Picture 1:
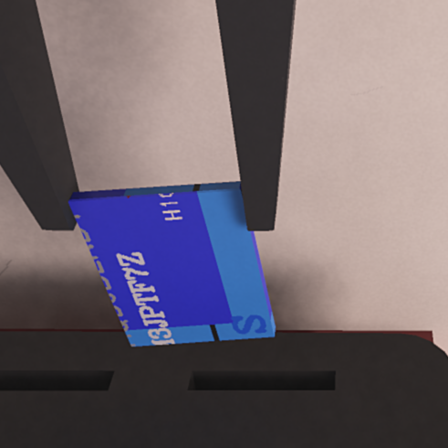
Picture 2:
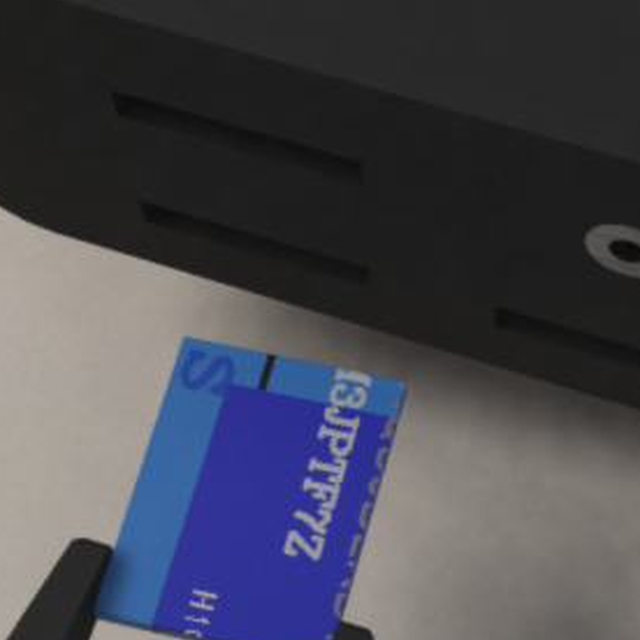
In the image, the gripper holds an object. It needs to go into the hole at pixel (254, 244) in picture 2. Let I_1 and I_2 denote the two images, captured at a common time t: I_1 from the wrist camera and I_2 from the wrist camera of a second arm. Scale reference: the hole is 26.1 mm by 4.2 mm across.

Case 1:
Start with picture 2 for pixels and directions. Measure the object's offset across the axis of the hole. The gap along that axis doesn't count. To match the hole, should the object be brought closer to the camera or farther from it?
Farther
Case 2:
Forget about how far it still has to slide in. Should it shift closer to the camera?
No
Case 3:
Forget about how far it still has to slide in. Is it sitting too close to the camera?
Yes
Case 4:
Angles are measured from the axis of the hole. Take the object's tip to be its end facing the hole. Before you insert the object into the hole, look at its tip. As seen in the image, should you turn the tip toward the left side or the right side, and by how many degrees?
The right side, 5 degrees
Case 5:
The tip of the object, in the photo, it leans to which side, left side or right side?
left
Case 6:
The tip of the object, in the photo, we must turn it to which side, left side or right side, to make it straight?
right
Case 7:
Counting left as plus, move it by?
8.8 mm
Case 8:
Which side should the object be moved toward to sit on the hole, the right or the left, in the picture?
left
